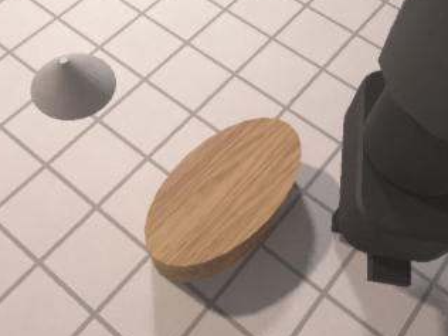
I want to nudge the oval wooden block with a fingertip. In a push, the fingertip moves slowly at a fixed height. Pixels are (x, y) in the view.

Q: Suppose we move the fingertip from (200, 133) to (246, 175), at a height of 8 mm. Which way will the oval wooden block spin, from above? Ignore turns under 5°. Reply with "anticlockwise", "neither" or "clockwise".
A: clockwise
